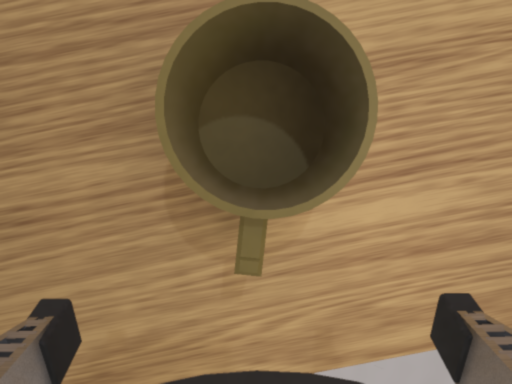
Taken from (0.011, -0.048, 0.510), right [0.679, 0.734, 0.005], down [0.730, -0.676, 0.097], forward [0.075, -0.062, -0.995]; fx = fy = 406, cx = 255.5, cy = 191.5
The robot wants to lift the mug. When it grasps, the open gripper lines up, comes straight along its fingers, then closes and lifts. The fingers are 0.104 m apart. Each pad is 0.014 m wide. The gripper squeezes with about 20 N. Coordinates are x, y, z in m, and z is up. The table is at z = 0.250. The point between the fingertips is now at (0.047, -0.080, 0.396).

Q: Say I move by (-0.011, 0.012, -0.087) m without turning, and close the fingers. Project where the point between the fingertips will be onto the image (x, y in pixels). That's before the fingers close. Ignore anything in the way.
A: (258, 217)

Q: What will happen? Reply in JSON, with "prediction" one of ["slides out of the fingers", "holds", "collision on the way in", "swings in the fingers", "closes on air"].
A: {"prediction": "holds"}
